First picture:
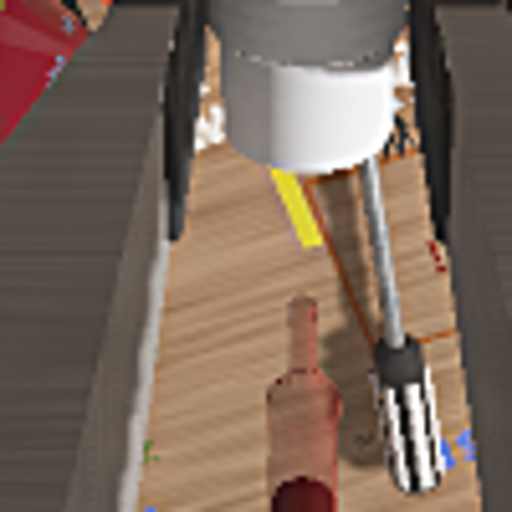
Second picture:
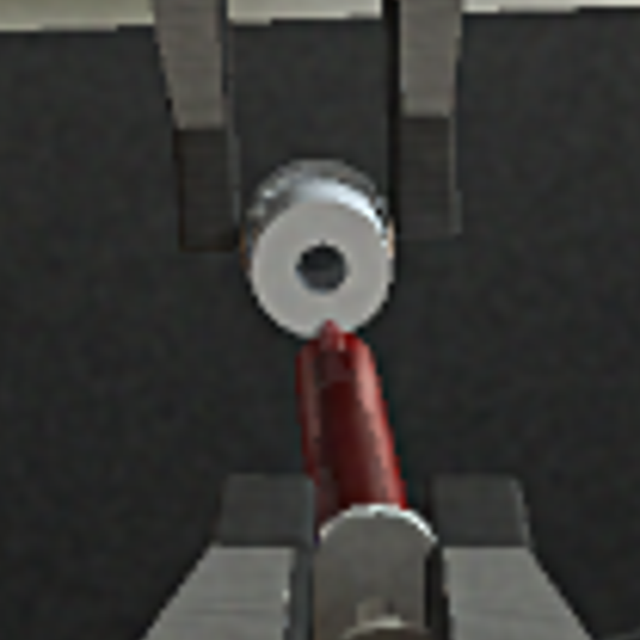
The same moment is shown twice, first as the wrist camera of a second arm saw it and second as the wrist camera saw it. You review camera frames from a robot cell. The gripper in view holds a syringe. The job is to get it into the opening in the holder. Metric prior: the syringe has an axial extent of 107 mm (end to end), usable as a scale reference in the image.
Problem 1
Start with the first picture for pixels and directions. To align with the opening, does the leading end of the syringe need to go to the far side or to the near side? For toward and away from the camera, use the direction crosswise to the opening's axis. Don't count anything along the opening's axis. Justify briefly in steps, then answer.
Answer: The first picture: tip at (303, 302), opening at (306, 122)
The second picture: tip at (328, 333), opening at (321, 269)
Let g be the gap along the axis, d the offset away from the first picture's camera, and s the offset to the right in the first picture
s ≈ -0.3 mm
In the first picture it looks 23.3 mm out along the axis: 0.83 g - 0.56 d = 23.3
In the second picture it looks 8.3 mm out along the axis: 0.24 g + 0.96 d + 0.12 s = 8.3
Solving: g = 29.0 mm, d = 1.4 mm
Answer: near side
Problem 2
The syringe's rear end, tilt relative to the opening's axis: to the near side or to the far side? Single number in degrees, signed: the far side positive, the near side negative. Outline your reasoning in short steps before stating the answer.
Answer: Tip at (303, 302)
30 mm back along its center line: (303, 468)
If it were straight, that would be at (302, 468)
The difference has a component of 0.2 px to the near side
At about 5.36 px/mm, that's 0.2 / 5.36 = 0.0 mm
Its rear end leans asin(0.0 / 30) = 0° that way
Answer: 0
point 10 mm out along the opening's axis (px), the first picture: (306, 190)
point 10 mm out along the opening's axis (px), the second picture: (324, 286)
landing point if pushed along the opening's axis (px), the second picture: (320, 279)
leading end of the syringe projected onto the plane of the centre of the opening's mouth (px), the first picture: (303, 116)
